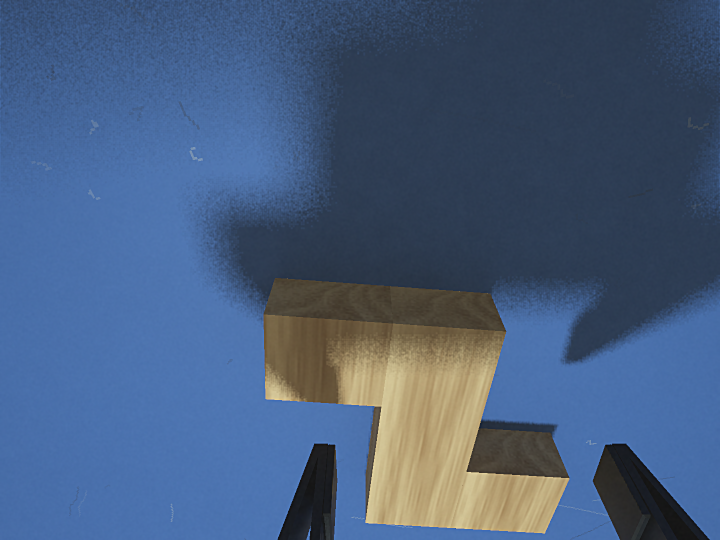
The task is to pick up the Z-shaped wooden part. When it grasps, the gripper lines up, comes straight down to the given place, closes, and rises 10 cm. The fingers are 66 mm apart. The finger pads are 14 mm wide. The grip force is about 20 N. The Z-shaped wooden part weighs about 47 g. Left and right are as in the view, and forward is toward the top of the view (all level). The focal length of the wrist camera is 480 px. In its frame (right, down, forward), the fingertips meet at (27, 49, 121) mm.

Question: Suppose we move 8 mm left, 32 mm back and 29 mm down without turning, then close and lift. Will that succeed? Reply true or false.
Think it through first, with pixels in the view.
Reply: Open fingertips: (320, 453) and (516, 453)
Their height above the table: 7 mm
Way in: a finger hits the Z-shaped wooden part at (523, 494).
Answer: false

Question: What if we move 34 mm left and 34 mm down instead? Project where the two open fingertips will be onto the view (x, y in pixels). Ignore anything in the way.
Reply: (233, 369) and (442, 369)

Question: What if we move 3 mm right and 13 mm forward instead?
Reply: (347, 426) and (623, 426)
